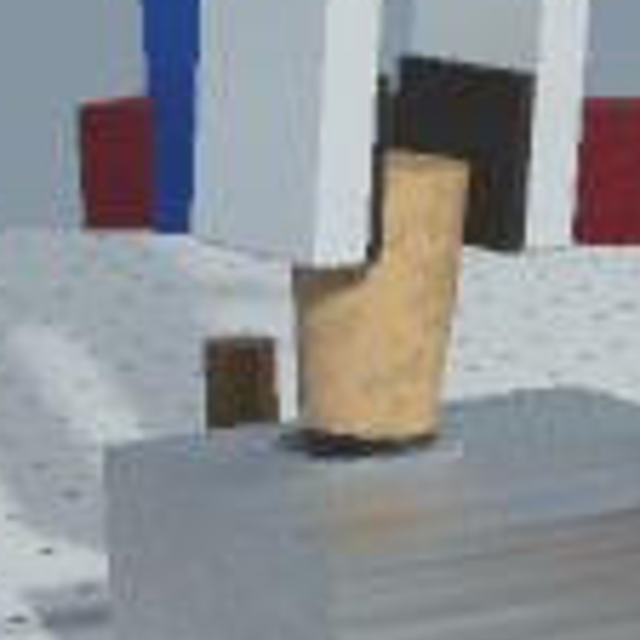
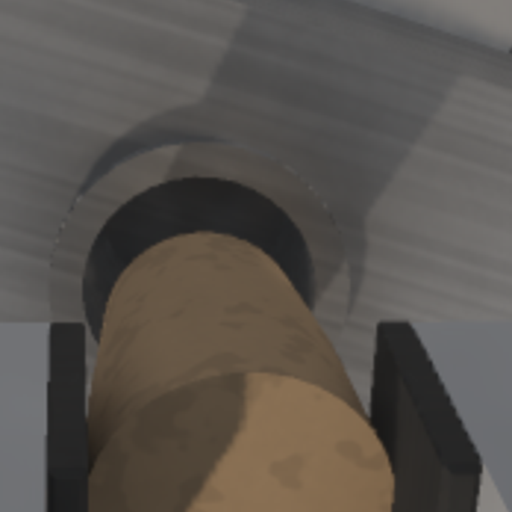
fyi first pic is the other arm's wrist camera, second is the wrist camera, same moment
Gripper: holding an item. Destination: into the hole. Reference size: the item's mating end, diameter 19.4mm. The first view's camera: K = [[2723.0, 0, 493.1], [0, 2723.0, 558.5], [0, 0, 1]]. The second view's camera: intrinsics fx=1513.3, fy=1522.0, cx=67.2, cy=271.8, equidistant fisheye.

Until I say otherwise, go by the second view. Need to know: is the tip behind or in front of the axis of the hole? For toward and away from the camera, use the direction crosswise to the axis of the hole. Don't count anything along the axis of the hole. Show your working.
The second view: tip at (201, 324), hole at (199, 291)
The first view: tip at (366, 421), hole at (354, 439)
Let g be the gap along the axis, d the offset away from the second view's camera, and s the offset to the right in the second view
s ≈ 0.0 mm
In the second view it looks 2.7 mm out along the axis: 0.3 g + 0.95 d = 2.7
In the first view it looks 2.1 mm out along the axis: 0.98 g - 0.14 d + 0.14 s = 2.1
Solving: g = 2.4 mm, d = 2.1 mm
Answer: Behind

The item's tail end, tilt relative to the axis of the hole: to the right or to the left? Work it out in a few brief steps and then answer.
Tip at (201, 324)
20 mm back along its center line: (224, 435)
If it were straight, that would be at (207, 416)
The difference has a component of 15.2 px to the right
At about 14.01 px/mm, that's 15.2 / 14.01 = 1.1 mm
Its tail end leans asin(1.1 / 20) = 3° that way, so its tip points to the left
Answer: Right

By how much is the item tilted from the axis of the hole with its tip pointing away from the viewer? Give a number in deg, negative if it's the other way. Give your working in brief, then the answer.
If it were straight, the item would be seen about 19° from end-on
It's seen about 24° from end-on
Its tail end leans 24 - 19 = 5° away from the viewer, so its tip points toward the viewer
Answer: -5
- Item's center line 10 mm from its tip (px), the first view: (371, 339)
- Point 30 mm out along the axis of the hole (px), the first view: (344, 190)
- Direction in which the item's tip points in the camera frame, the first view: [-0.07, 0.96, 0.25]
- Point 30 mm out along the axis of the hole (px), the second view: (208, 430)
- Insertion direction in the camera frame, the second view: [0.06, -0.29, 0.95]
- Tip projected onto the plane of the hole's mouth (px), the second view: (200, 315)
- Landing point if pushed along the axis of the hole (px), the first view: (367, 441)
